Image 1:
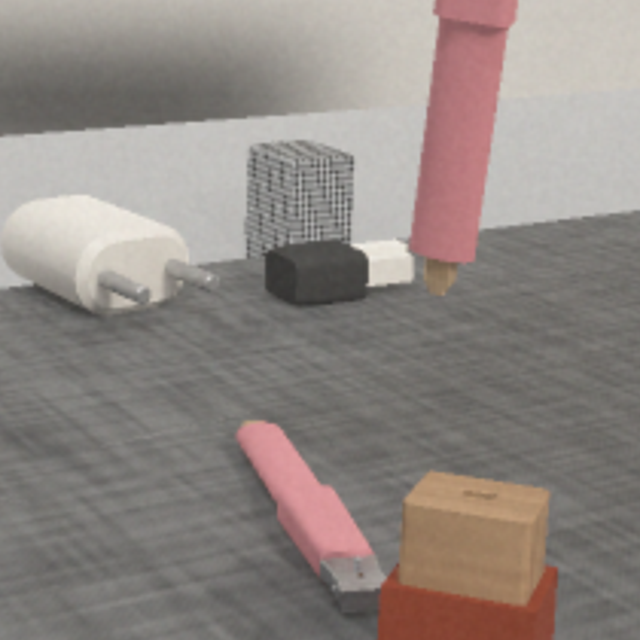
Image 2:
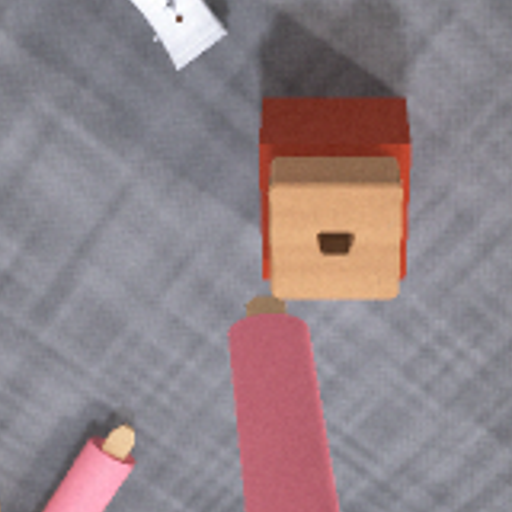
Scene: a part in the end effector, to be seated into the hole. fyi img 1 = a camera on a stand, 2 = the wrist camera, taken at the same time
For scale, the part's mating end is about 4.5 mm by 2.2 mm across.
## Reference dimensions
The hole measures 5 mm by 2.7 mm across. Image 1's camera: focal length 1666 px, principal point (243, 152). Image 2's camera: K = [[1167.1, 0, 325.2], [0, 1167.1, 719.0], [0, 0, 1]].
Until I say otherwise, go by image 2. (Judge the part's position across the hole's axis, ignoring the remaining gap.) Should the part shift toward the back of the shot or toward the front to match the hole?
Toward the back

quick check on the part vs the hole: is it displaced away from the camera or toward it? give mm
toward the camera, 2.4 mm

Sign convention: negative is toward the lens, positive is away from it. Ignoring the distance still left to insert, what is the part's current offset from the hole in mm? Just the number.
-2.4

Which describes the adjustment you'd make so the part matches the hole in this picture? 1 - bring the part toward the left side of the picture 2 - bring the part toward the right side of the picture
2

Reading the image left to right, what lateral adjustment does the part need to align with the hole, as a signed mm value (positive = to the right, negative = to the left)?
+8.3 mm

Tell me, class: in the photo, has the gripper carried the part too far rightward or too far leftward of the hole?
It has carried it too far leftward.

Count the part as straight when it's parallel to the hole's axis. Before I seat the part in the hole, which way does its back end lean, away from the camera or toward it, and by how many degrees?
Away from the camera, by 12 degrees.

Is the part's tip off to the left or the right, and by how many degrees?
The left, 7°

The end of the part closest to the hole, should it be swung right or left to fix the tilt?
It should be swung right.
